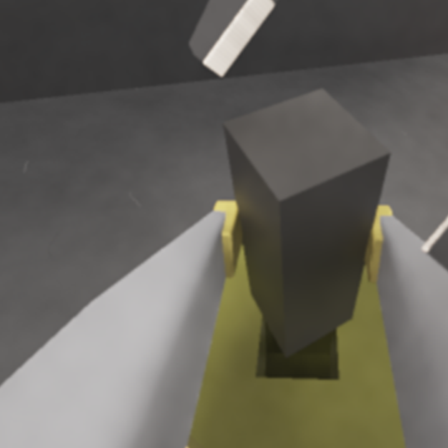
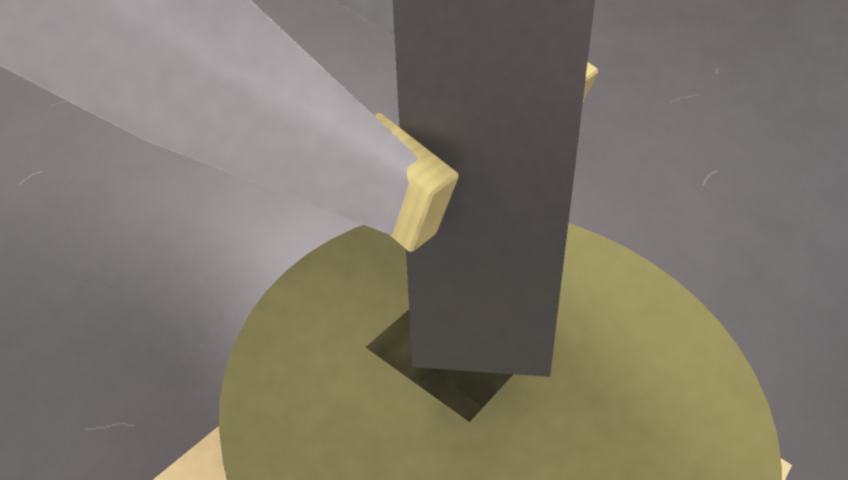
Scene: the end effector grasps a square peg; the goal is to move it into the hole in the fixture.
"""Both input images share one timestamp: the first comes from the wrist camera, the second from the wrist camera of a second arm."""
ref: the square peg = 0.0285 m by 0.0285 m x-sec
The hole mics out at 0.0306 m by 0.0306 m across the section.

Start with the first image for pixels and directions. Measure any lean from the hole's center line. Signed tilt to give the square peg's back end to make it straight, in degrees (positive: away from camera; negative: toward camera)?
+8°
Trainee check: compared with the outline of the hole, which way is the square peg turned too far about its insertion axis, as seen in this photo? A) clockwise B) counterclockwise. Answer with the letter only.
B
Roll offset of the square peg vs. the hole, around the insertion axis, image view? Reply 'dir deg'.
ccw 32
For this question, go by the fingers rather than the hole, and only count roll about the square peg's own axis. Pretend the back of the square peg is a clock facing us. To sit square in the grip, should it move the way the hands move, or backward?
It should move the way the hands move, 32°.
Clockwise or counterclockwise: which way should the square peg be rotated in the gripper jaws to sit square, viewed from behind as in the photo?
Clockwise
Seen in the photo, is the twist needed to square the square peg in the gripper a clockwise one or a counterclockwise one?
It's a clockwise twist.
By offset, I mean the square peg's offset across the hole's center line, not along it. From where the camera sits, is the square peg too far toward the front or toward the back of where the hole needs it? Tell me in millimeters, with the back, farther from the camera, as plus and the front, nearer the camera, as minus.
+6 mm
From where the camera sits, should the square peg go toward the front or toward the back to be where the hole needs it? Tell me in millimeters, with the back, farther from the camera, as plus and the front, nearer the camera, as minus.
-6 mm
